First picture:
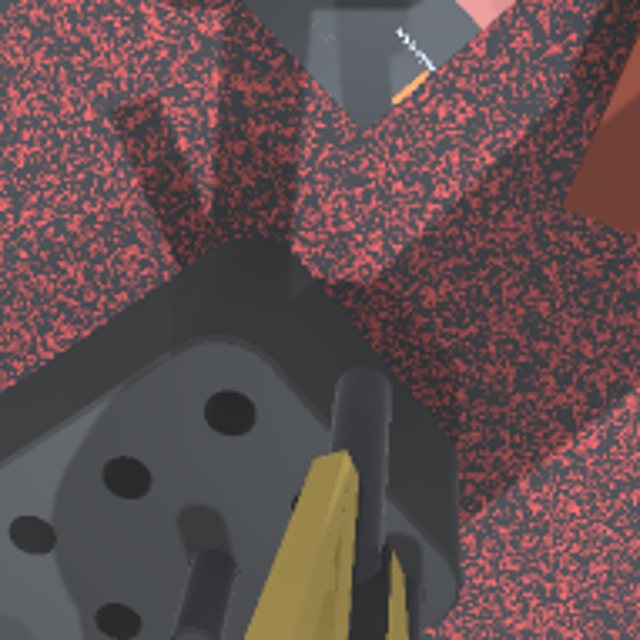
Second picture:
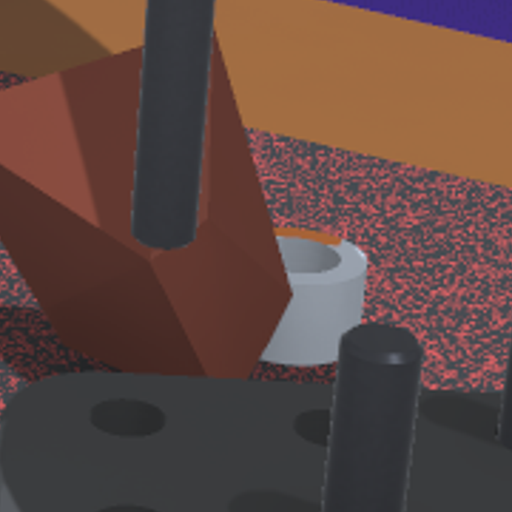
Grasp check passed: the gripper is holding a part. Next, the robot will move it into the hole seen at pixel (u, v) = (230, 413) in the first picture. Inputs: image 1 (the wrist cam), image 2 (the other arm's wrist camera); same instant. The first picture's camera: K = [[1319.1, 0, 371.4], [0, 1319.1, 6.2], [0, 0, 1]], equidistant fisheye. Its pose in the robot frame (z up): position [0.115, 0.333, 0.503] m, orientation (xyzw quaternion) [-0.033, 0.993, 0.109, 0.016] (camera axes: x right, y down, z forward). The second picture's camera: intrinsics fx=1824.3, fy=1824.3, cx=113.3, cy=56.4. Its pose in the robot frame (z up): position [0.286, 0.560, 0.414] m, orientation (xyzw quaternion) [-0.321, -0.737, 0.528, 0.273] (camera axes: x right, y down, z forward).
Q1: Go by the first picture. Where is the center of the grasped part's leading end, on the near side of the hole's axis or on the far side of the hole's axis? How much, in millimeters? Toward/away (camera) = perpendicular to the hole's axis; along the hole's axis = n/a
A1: Near side, 16.0 mm
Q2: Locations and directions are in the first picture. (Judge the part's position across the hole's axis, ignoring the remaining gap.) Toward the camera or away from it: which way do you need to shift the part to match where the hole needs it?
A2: Away
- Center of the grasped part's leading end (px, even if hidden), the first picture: (363, 388)
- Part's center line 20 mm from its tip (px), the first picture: (357, 456)
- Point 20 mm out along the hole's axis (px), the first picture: (212, 478)
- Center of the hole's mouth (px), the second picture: (127, 417)
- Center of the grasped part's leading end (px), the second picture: (162, 238)
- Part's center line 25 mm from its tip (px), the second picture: (177, 48)
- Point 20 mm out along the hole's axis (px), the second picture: (139, 255)
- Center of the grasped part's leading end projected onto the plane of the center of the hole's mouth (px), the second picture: (156, 323)
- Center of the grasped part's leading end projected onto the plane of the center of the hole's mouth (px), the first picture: (367, 353)
